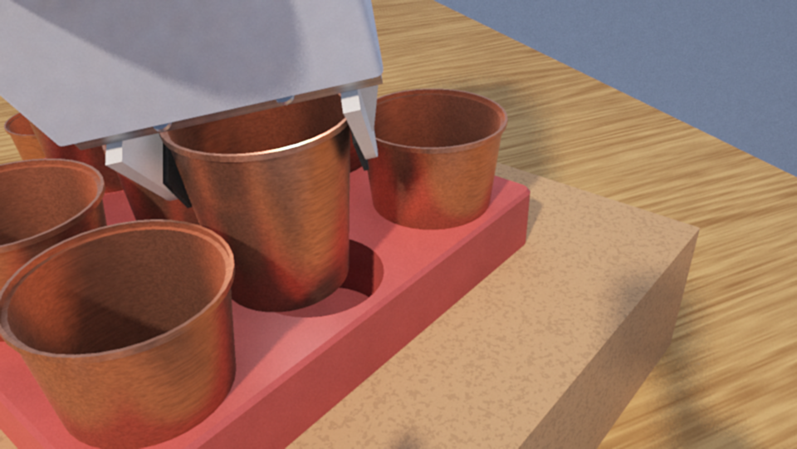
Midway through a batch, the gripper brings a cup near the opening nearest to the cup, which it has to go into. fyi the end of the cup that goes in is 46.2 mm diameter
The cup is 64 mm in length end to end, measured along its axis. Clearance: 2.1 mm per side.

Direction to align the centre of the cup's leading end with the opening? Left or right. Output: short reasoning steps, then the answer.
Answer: Bottom at (286,270), opening at (316,273)
Gap along the axis ≈ 1.1 mm
Pushed straight in, it lands at (287,273)
Its miss has a component of 28.8 px left
Scale that way ≈ 2.73 px/mm
Offset = 28.8 / 2.73 = 10.5 mm
=> right
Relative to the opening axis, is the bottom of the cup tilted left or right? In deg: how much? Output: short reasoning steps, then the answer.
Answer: Bottom at (286,270)
50 mm back along its center line: (265,150)
If it were straight, that would be at (269,148)
The difference has a component of 4.9 px left
At about 3.08 px/mm, that's 4.9 / 3.08 = 1.6 mm
Its rear end leans asin(1.6 / 50) = 2° that way, so its bottom points right
=> right, 2°
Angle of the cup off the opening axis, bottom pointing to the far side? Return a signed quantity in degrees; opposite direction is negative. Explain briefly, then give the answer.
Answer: If it were straight, the cup would be seen about 55° from end-on
It's seen about 53° from end-on
Its rear end leans 55 - 53 = 2° to the near side, so its bottom points to the far side
=> 2
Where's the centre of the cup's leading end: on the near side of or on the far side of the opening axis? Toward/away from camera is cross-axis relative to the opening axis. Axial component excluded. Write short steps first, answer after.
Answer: Bottom at (286,270), opening at (316,273)
Gap along the axis ≈ 1.1 mm
Pushed straight in, it lands at (287,273)
Its miss has a component of 3.9 px to the far side
Scale that way ≈ 1.57 px/mm
Offset = 3.9 / 1.57 = 2.5 mm
=> far side
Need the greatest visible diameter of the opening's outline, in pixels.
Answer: 137 px
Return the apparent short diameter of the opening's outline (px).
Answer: 80 px
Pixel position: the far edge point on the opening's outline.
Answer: (310,237)
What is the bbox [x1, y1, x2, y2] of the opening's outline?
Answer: [247, 236, 383, 317]
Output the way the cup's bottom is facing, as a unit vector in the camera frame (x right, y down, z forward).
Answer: [0.05, 0.83, 0.56]
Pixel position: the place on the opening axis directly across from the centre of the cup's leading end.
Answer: (315,271)
